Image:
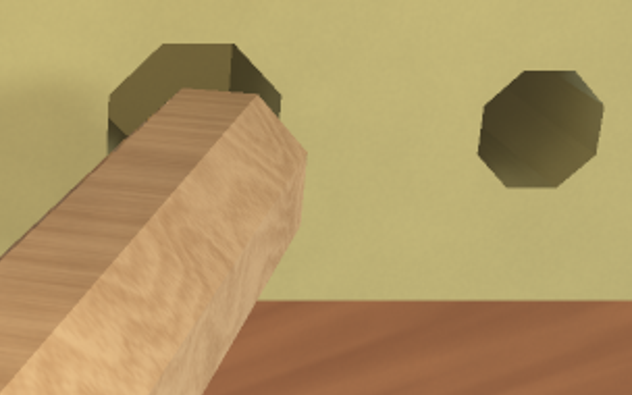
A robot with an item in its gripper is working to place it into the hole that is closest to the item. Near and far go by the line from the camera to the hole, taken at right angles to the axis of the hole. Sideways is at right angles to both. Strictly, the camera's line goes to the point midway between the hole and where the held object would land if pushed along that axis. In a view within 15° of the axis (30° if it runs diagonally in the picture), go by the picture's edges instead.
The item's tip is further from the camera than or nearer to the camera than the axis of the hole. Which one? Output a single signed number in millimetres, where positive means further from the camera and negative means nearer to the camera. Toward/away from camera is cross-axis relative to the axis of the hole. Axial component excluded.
1.8
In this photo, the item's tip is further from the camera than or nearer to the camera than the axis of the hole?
further
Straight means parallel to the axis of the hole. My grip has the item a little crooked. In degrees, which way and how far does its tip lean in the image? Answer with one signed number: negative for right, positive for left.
-18.1°
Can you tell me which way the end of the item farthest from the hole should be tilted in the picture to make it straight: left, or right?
Right
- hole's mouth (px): (193, 130)
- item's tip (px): (213, 180)
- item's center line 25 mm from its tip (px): (169, 235)
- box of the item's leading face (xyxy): [126, 89, 306, 268]
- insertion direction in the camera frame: [0.00, -0.42, 0.91]
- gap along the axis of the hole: 20.1 mm
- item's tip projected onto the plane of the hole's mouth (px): (194, 142)
